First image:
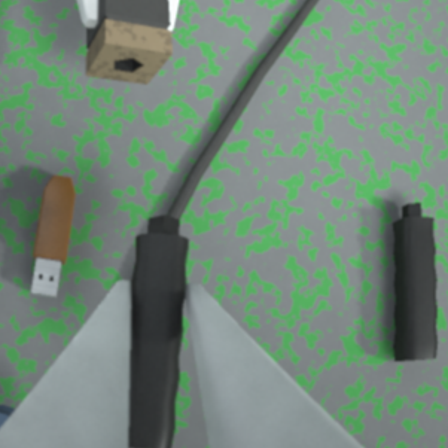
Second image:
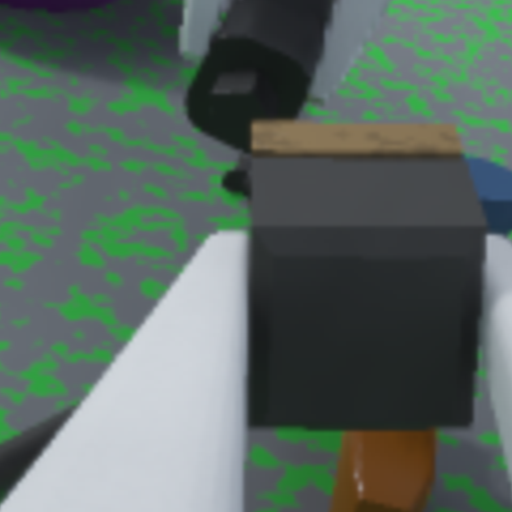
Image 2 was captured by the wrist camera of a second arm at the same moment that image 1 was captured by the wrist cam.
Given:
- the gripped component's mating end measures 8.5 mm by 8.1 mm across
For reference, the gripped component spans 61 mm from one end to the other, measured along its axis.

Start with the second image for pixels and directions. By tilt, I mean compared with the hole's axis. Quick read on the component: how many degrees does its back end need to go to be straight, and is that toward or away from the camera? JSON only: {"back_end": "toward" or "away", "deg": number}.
{"back_end": "away", "deg": 4}

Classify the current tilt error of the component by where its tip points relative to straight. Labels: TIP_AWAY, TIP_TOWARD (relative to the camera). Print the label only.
TIP_AWAY

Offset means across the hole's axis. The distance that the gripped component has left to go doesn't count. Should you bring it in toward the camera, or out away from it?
In toward the camera

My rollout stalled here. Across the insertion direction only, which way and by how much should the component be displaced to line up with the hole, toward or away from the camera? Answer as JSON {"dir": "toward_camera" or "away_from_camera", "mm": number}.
{"dir": "toward_camera", "mm": 4.9}

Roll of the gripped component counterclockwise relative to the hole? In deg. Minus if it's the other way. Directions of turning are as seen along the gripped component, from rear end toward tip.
24

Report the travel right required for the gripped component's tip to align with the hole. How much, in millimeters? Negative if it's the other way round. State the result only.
12.0

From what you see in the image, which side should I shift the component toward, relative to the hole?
The right

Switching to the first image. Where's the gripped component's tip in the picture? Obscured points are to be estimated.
(164, 220)

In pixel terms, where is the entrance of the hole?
(127, 65)

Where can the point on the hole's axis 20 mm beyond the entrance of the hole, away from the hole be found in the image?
(128, 130)

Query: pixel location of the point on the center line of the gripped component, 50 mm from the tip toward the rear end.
(148, 405)

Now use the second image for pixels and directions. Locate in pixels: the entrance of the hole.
(350, 216)

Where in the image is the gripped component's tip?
(237, 117)

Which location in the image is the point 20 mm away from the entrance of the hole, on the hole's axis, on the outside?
(341, 144)

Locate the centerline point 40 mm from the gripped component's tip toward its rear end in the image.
(283, 5)

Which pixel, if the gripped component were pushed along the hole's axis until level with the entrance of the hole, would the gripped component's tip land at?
(230, 264)

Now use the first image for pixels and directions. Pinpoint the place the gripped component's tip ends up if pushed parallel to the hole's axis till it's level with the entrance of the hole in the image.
(158, 79)

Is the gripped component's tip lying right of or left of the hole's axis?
Right
